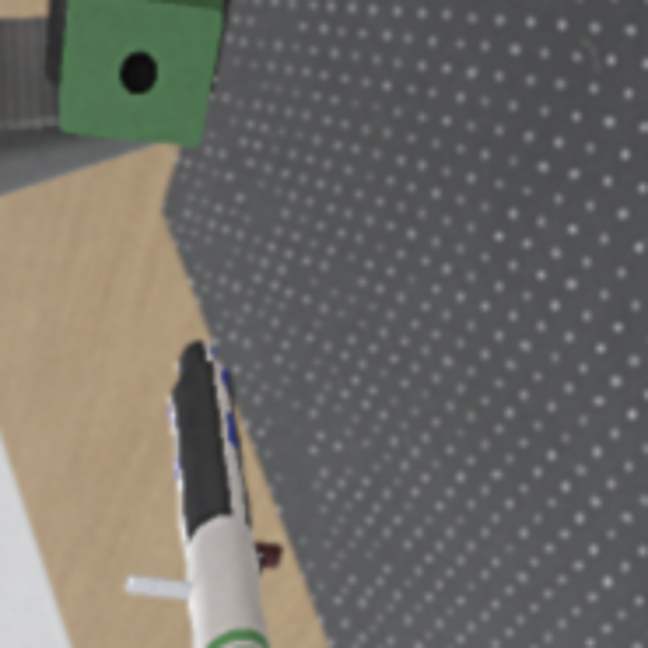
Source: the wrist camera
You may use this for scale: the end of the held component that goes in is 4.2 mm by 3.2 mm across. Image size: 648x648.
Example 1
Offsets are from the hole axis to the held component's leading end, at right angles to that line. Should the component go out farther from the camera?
No
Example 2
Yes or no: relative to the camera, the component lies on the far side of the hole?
Yes
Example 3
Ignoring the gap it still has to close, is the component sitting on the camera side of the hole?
No
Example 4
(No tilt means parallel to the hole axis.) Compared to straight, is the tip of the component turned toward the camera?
No
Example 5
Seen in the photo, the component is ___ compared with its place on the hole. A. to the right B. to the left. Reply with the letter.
A
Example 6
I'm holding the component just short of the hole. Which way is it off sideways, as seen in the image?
Right.
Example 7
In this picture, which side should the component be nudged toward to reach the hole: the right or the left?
It should be nudged toward the left.
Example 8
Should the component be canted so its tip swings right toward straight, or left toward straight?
Right
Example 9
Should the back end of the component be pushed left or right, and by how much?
Left, 2.8°
